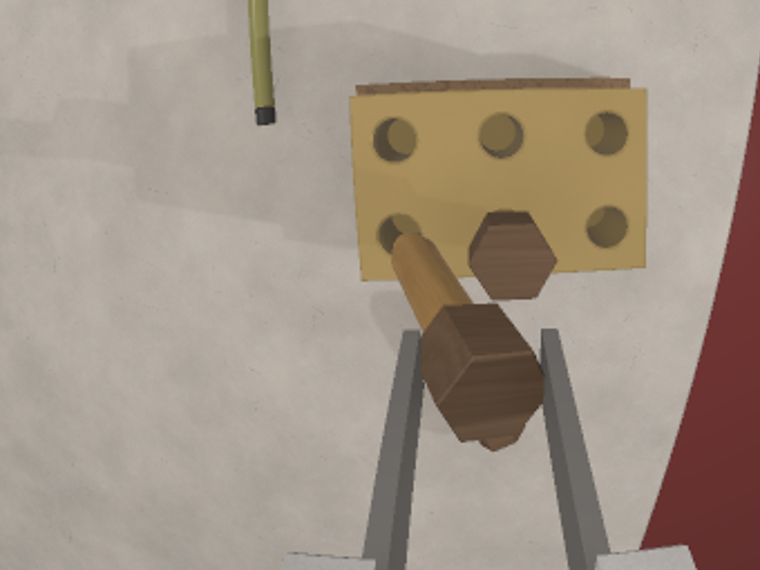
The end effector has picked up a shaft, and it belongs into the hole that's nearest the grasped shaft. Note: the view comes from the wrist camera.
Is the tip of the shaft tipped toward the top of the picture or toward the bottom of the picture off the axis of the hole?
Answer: Up

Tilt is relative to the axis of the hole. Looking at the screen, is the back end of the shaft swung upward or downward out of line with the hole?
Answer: downward

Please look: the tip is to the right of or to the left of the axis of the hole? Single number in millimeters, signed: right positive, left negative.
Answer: 6

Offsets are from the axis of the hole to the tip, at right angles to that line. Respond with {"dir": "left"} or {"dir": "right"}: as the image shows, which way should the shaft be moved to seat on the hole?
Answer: {"dir": "left"}

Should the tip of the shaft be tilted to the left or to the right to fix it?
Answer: The tip should be tilted to the right.

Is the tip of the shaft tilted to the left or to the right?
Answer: The tip is tilted to the left.

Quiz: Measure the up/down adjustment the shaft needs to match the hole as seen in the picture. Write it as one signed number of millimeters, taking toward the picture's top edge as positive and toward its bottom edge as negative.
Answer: -2 mm

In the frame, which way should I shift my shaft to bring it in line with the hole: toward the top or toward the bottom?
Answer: bottom
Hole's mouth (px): (399, 236)
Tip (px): (408, 246)
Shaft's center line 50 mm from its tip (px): (444, 311)
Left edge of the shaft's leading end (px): (393, 249)
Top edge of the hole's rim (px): (398, 215)

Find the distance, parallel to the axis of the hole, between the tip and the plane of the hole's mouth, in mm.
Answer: Unclear when looking along the axis: about 18 to 43 mm. A look from the side would settle it.
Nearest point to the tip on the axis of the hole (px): (391, 251)
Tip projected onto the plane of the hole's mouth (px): (414, 233)
